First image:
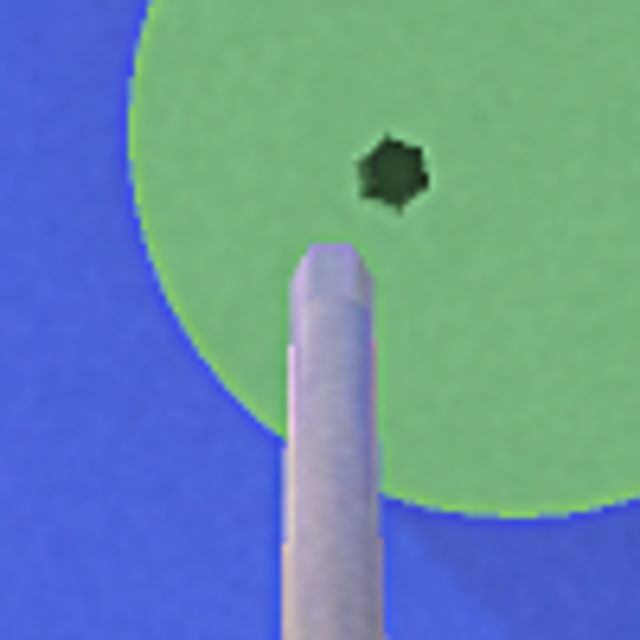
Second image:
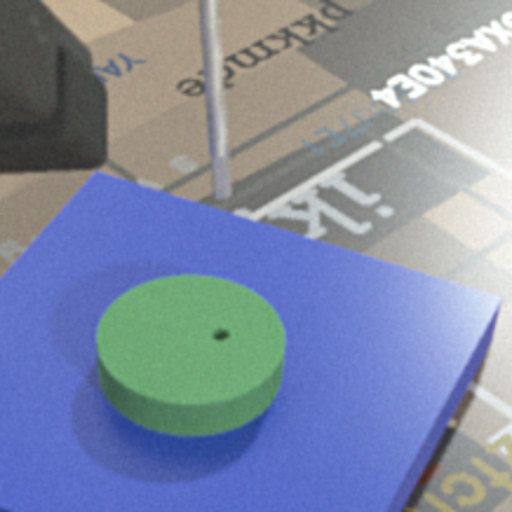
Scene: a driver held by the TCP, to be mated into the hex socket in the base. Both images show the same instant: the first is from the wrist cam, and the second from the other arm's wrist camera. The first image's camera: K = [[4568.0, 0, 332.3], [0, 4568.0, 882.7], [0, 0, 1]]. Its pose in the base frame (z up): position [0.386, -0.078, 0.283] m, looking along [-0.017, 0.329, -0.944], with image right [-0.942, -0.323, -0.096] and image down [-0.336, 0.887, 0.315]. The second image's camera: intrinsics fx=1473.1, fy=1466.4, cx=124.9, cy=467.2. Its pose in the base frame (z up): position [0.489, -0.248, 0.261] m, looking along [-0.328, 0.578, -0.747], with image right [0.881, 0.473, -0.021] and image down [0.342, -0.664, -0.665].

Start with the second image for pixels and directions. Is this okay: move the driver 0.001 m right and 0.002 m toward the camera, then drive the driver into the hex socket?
Not yet. That move goes the wrong way. Tilt the driver's rear end 5° right and 4° toward the camera, pivoting on its tip. Twist it 19° clockwise, as seen from its rear end. Move the driver 0.001 m right and 0.002 m away from the camera. Then push it straight in.
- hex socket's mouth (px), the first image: [394, 174]
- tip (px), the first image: [332, 277]
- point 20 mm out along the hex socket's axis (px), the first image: [360, 242]
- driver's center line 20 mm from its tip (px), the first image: [332, 402]
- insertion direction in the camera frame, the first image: [0.10, -0.32, 0.94]
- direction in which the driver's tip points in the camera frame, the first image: [0.00, -0.38, 0.92]
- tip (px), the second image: [222, 195]
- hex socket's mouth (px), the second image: [220, 333]
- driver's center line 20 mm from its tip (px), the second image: [215, 105]
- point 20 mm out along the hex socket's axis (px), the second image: [222, 263]
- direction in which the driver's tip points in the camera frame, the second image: [0.10, 0.72, 0.69]
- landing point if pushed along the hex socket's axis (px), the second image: [216, 339]
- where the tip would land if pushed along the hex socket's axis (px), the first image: [403, 137]
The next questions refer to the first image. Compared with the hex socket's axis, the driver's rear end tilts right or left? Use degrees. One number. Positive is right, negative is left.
5
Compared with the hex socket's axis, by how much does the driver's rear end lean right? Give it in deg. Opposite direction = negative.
5
